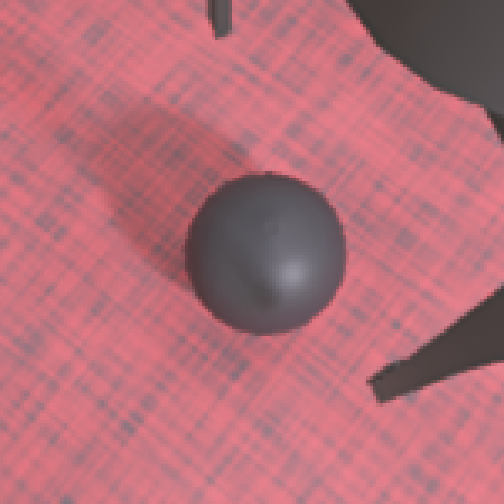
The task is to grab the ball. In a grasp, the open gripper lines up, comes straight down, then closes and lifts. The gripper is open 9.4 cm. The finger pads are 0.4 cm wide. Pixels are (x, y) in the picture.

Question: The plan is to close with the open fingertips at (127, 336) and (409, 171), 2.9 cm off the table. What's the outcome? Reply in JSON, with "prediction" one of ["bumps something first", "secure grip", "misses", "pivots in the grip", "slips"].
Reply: {"prediction": "secure grip"}
